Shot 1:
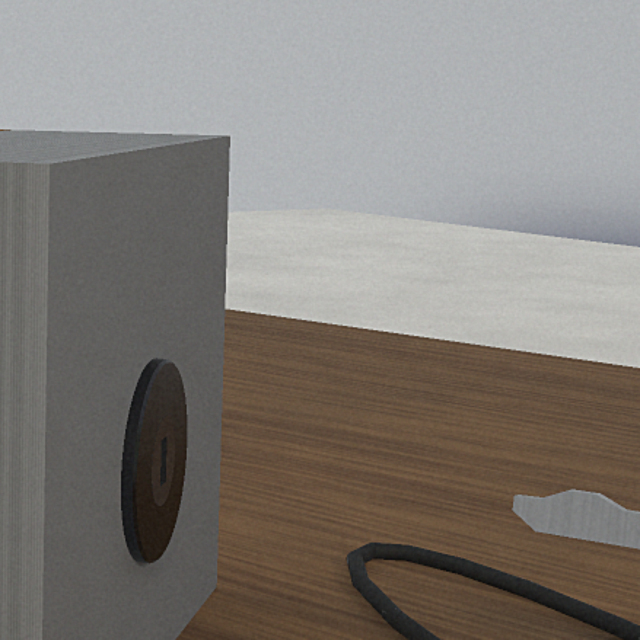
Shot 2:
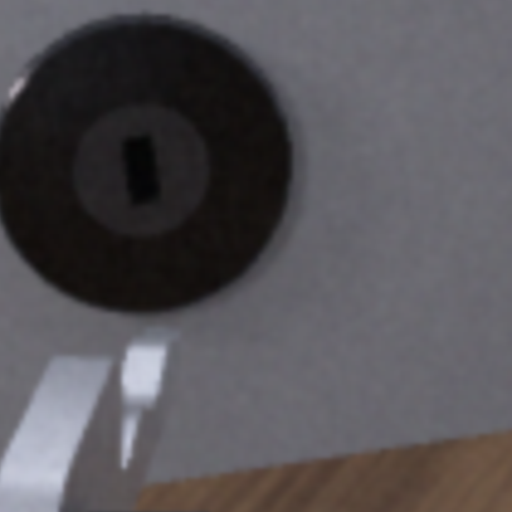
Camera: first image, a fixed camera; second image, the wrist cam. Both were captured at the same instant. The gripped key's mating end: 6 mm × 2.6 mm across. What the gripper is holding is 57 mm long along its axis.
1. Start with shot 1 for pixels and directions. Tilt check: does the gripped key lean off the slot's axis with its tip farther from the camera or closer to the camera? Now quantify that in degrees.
farther, 10 degrees
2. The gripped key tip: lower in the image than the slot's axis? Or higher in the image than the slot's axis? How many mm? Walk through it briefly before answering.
Tip at (515, 502), slot at (163, 461)
Gap along the axis ≈ 45.0 mm
Pushed straight in, it lands at (162, 468)
Its miss has a component of 7.4 px down in the image
Scale that way ≈ 7.56 px/mm
Offset = 7.4 / 7.56 = 1.0 mm
Final answer: lower, 1.0 mm
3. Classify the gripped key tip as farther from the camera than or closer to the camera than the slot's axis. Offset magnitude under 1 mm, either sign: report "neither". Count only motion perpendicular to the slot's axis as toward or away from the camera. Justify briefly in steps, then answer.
Shot 1: tip at (515, 502), slot at (163, 461)
Shot 2: tip at (164, 339), slot at (141, 170)
Let g be the gap along the axis, d the offset away from shot 1's camera, and s the offset downward in shot 1
s ≈ 1.0 mm
In shot 1 it looks 43.7 mm out along the axis: 0.97 g + 0.24 d = 43.7
In shot 2 it looks -0.1 mm across the axis (right is positive): 0.97 d - 0.23 s = -0.1
Solving: g = 45.0 mm, d = 0.1 mm
Final answer: neither
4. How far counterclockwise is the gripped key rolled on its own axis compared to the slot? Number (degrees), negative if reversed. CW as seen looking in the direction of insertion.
-9
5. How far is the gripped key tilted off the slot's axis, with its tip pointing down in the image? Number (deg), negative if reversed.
-4
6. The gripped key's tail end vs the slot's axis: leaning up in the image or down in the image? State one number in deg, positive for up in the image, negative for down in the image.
-4
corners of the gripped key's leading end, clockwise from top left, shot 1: (514, 495), (519, 494), (517, 508), (512, 510)
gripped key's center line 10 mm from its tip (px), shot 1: (599, 515)
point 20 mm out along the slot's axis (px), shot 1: (314, 475)
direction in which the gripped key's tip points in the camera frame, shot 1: [-0.86, -0.10, 0.49]
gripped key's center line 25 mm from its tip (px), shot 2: (111, 475)
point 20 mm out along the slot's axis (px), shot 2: (149, 232)
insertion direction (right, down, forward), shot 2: [0.00, -0.40, 0.92]
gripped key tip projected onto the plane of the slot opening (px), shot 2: (142, 181)
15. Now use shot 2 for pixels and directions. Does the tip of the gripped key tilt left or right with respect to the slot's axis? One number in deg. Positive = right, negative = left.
+10
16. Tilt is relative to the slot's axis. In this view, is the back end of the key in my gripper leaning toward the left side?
Yes
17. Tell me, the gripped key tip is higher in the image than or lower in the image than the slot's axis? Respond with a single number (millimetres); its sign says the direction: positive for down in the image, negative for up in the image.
+1.0
